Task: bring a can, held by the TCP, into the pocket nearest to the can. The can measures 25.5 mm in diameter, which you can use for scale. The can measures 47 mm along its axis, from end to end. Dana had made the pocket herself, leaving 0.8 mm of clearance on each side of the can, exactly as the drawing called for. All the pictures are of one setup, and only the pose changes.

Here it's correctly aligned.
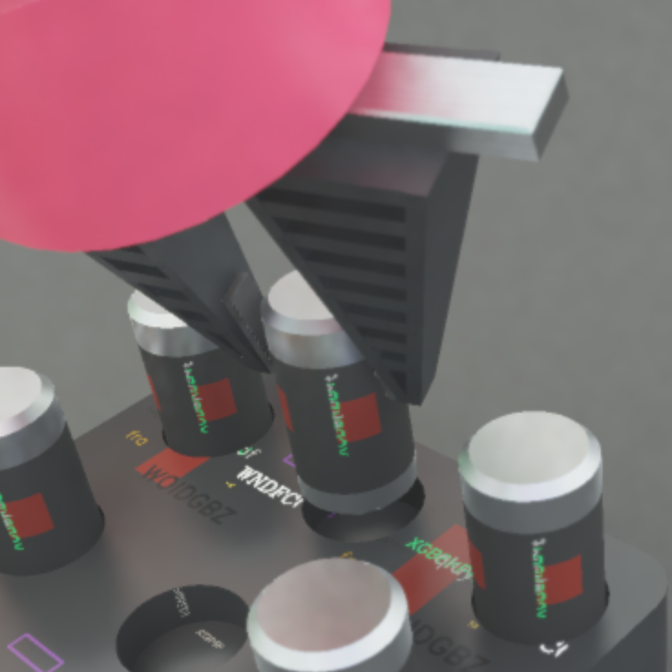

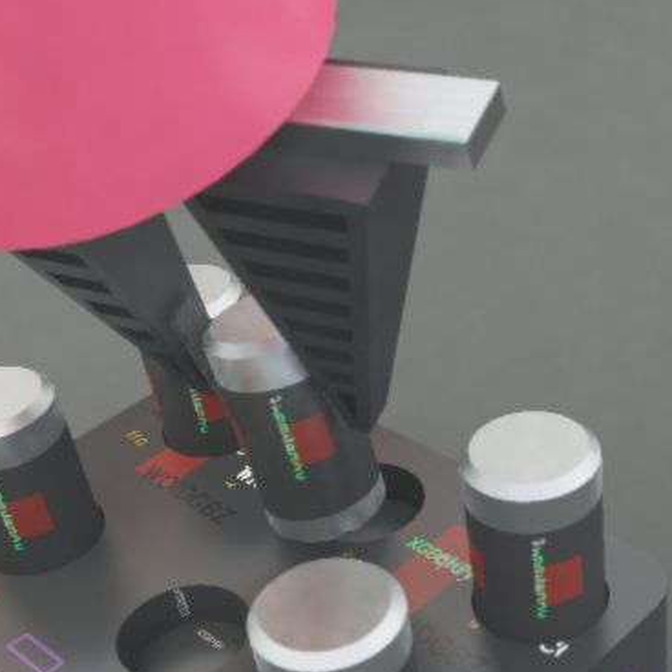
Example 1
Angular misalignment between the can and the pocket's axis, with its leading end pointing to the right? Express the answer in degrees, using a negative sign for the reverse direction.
+6
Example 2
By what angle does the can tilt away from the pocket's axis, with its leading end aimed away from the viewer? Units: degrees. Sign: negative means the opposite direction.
-5
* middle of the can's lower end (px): x=329, y=510

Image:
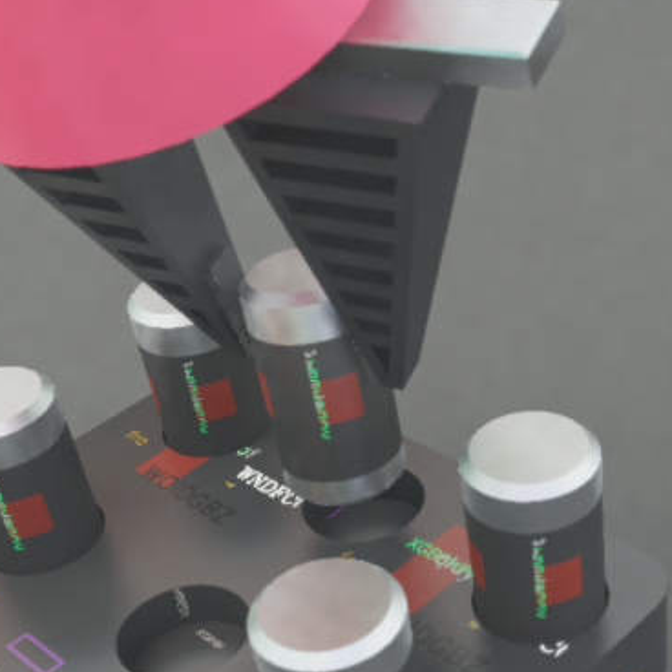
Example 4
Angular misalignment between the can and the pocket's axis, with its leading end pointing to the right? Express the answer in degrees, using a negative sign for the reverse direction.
+1
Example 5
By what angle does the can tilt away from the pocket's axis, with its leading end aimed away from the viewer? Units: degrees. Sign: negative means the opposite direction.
-6
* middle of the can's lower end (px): x=347, y=476

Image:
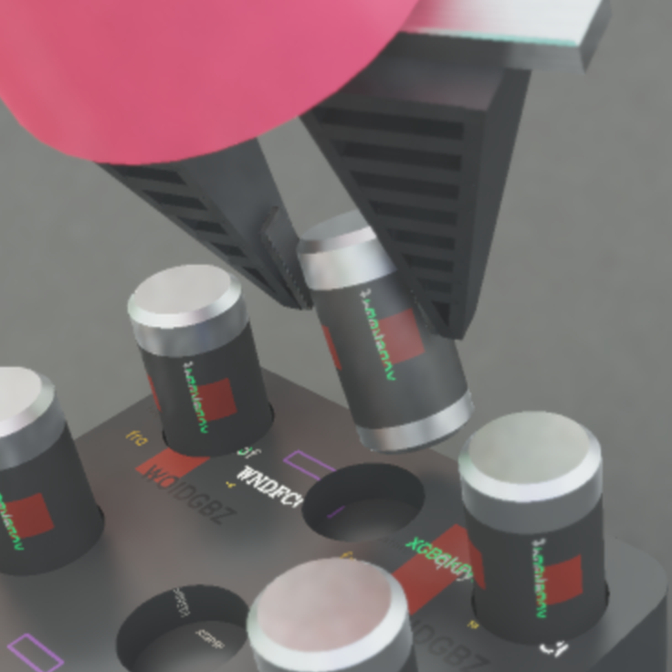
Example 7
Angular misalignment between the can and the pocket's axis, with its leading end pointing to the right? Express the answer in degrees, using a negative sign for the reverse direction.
+8
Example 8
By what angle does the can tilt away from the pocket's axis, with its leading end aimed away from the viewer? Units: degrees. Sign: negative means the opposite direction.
-15
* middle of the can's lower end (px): x=419, y=431

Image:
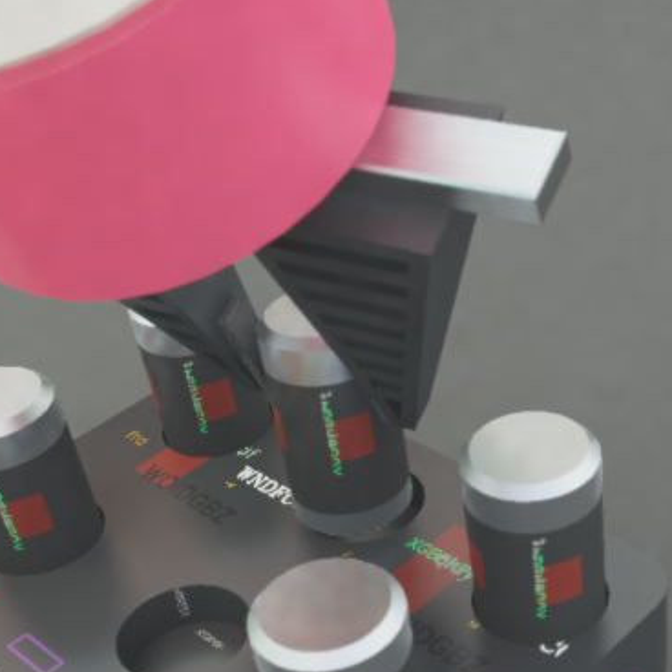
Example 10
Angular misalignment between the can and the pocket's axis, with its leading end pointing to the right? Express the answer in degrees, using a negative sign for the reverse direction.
0
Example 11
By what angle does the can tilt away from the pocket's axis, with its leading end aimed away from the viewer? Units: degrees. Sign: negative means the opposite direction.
-3
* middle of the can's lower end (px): x=354, y=505

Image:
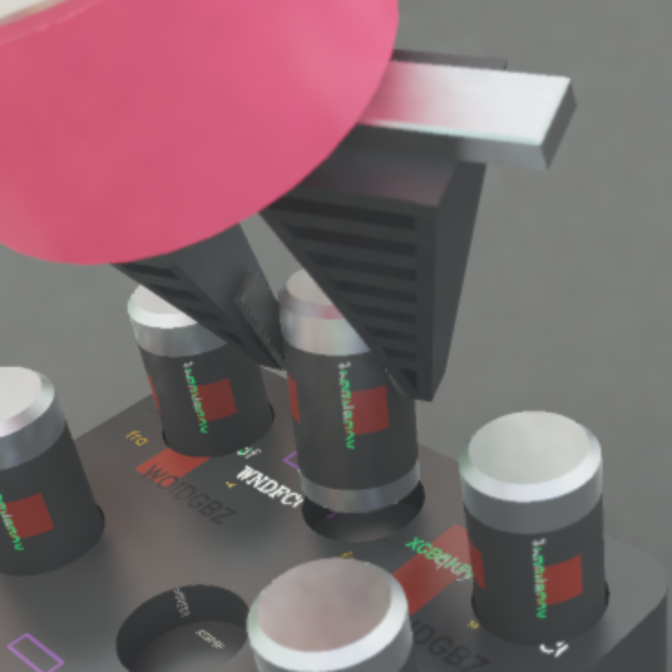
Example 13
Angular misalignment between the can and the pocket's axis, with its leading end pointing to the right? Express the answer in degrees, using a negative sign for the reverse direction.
-5
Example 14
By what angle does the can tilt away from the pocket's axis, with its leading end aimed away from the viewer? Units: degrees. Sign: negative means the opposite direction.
-5
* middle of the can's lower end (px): x=360, y=485

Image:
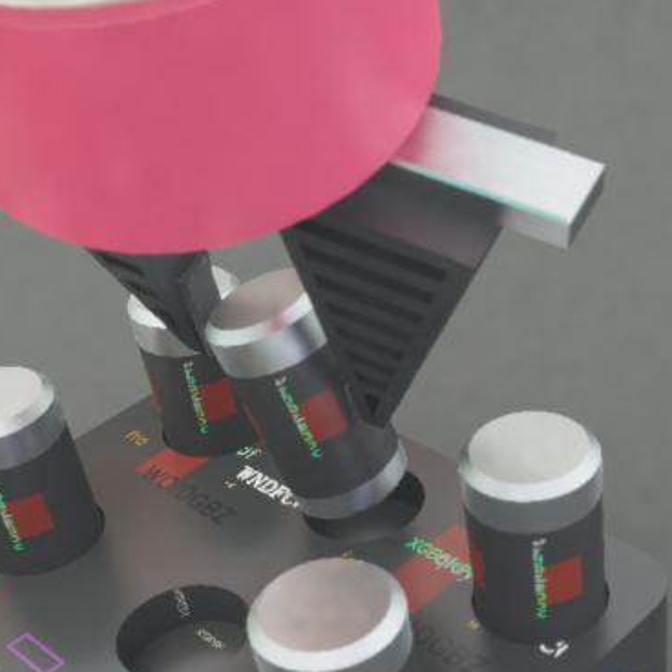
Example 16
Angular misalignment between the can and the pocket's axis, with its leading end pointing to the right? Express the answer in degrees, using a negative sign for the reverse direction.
+14
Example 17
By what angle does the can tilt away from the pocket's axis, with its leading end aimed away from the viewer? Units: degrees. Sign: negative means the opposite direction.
-5
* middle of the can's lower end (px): x=355, y=485
